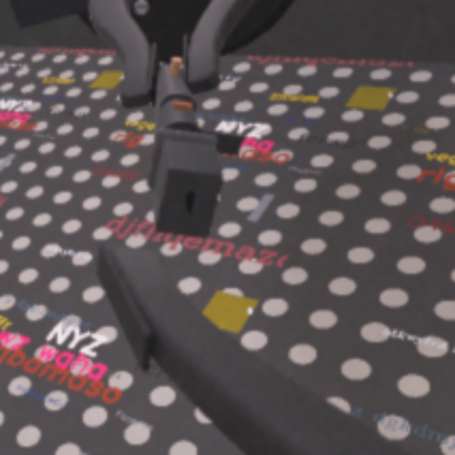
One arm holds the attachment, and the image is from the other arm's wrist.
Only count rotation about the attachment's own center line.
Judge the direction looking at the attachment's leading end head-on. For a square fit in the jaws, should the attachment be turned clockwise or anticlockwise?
Anticlockwise
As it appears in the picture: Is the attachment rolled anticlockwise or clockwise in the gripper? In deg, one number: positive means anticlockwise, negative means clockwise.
-26
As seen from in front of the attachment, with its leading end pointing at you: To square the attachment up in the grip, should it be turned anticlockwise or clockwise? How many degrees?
Anticlockwise, 26°
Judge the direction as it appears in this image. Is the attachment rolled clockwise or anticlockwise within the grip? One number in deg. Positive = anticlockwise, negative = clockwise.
-26
